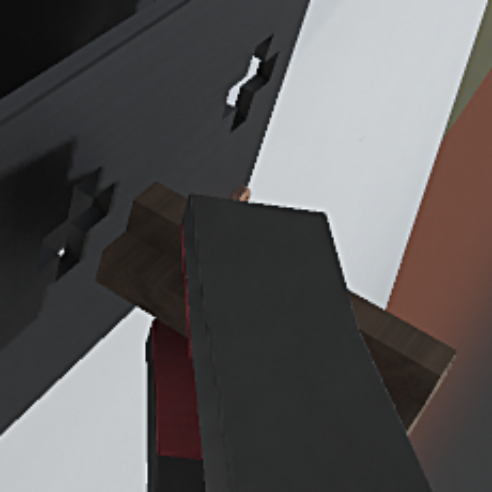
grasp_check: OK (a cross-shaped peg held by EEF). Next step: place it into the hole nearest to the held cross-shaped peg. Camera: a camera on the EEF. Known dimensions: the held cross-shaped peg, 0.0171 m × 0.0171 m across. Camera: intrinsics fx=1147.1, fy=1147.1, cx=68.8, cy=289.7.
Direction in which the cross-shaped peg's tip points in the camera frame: [-0.80, -0.50, 0.33]
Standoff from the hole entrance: 6.3 mm
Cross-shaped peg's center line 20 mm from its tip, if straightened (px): [254, 307]
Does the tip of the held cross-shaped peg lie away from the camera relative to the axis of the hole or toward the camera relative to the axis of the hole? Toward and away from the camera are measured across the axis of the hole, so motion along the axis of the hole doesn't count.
Away
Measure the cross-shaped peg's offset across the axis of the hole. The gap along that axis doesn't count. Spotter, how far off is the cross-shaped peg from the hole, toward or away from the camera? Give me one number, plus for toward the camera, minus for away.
-4.6 mm
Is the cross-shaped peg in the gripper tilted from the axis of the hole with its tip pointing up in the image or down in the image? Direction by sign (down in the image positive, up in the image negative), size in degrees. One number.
0
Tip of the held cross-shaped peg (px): [132, 236]
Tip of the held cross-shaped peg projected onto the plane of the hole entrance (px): [96, 215]
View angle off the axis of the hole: 69°
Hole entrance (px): [77, 226]
